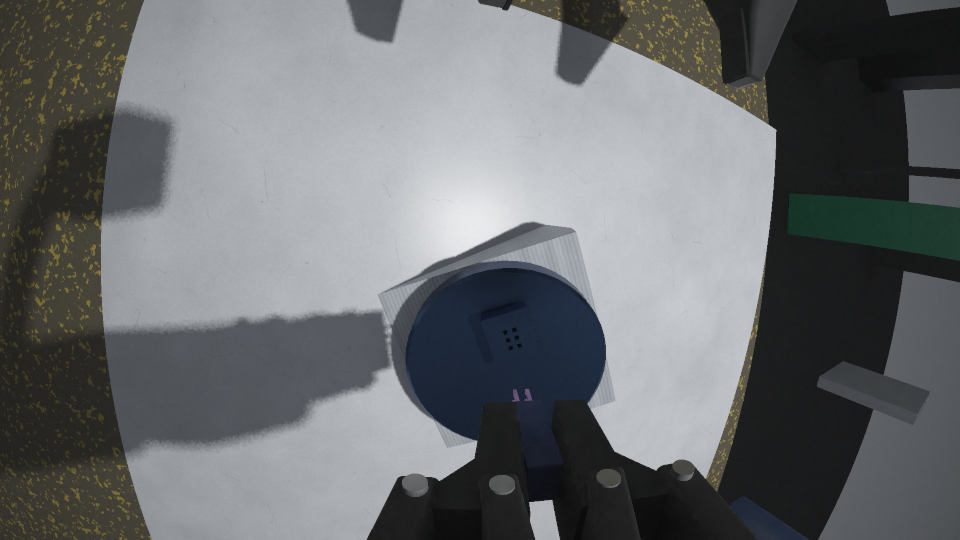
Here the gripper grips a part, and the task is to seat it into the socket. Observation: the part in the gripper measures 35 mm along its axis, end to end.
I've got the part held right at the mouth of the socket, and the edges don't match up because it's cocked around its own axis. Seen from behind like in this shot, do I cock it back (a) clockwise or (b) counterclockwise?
b
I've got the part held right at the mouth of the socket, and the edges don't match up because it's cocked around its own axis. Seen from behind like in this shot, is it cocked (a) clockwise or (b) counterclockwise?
a
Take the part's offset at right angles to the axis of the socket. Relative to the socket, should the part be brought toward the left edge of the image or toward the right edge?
It should be brought toward the right edge.
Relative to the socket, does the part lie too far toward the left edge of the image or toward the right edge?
It lies too far toward the left edge.
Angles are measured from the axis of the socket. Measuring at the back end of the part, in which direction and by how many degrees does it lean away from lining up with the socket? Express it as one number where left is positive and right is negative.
-3.9°
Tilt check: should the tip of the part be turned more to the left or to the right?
right
